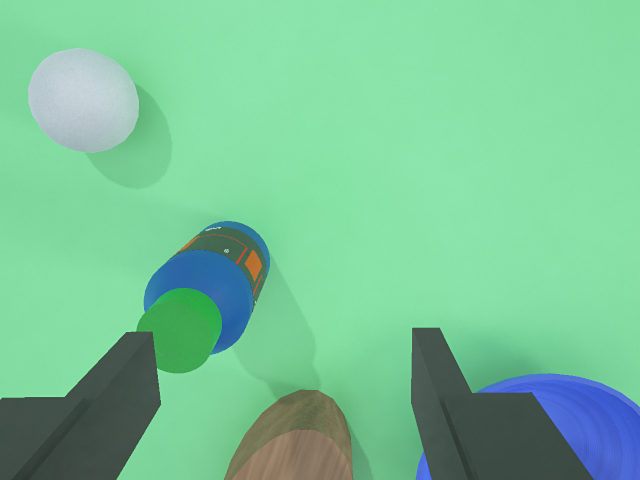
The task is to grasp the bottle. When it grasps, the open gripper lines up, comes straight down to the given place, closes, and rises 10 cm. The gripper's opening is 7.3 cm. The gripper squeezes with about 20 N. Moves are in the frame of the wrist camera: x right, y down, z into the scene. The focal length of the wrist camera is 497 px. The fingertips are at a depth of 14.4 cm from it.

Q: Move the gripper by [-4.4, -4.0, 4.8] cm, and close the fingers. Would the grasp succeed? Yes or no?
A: No

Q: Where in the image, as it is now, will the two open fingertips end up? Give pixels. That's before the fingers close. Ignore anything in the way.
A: [84, 231] and [272, 227]

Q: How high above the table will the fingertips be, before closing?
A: 7.6 cm

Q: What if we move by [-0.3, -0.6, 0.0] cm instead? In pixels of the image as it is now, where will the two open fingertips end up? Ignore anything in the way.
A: [148, 346] and [399, 343]

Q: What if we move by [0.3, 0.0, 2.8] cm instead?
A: [194, 344] and [404, 342]

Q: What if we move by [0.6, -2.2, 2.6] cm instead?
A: [200, 282] and [414, 279]

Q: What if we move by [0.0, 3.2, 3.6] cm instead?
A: [191, 429] and [392, 427]

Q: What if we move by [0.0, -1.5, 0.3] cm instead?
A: [163, 311] and [408, 307]

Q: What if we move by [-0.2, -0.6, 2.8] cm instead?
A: [178, 328] and [388, 325]

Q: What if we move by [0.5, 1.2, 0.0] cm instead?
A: [175, 407] and [427, 405]
